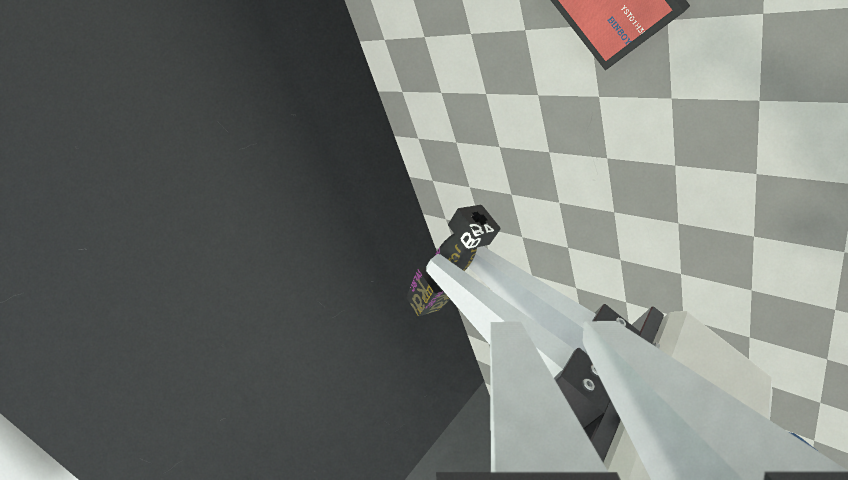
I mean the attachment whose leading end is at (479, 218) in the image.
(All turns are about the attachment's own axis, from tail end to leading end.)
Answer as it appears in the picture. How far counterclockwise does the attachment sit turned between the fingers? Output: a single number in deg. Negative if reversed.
-20
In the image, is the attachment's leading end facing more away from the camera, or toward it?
toward
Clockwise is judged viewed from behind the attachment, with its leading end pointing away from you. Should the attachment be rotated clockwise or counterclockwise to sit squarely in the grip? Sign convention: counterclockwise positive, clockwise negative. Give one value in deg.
-20
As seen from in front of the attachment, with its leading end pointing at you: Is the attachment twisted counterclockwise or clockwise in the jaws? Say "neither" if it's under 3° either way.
clockwise
